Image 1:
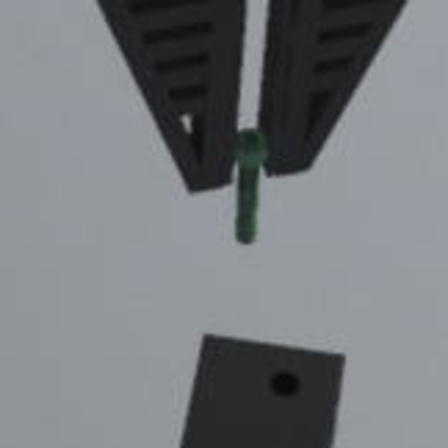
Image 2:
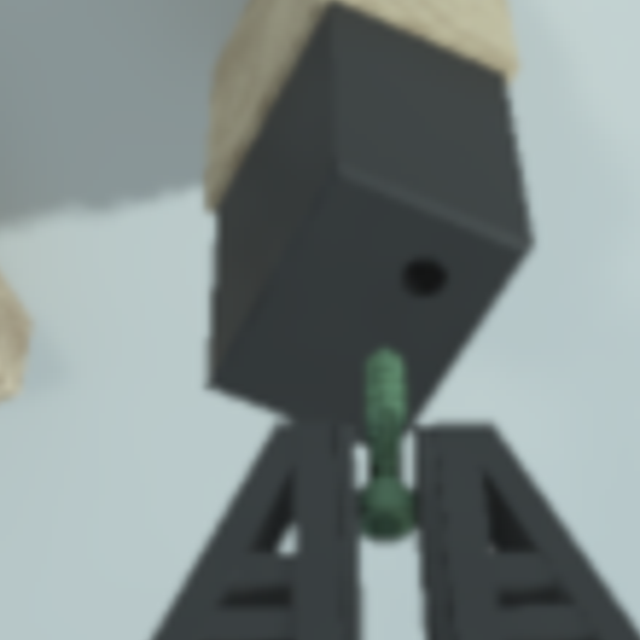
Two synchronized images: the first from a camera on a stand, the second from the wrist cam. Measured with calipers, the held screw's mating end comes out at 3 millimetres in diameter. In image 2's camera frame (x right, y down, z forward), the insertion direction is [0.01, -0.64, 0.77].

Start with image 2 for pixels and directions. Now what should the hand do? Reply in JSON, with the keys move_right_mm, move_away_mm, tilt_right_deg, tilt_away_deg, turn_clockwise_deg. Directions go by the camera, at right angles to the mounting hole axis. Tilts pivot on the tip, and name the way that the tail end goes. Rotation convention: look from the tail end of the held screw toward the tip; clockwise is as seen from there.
{"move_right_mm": 4.0, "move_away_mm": 8.4, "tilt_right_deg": 2, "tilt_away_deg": 0, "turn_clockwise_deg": 0}
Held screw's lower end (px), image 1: (245, 237)
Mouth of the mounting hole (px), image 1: (284, 384)
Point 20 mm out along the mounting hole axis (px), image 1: (294, 295)
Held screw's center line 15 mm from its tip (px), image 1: (248, 164)
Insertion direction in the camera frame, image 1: [-0.01, 0.54, 0.84]
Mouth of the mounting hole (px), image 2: (423, 277)
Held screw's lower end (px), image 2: (384, 365)
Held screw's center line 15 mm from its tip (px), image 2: (385, 483)
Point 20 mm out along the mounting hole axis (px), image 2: (434, 408)
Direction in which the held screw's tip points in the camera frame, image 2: [0.04, -0.65, 0.76]
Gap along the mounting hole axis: 2.5 cm
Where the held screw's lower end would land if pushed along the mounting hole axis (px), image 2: (376, 205)
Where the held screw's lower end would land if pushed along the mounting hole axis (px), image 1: (236, 347)
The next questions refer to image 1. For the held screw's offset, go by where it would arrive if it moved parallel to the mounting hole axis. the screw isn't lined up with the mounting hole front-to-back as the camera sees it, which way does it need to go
forward, toward the camera
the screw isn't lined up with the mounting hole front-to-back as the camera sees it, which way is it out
back, away from the camera
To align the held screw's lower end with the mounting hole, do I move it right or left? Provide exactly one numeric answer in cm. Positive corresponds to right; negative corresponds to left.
0.7
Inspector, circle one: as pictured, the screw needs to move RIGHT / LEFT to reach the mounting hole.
Right
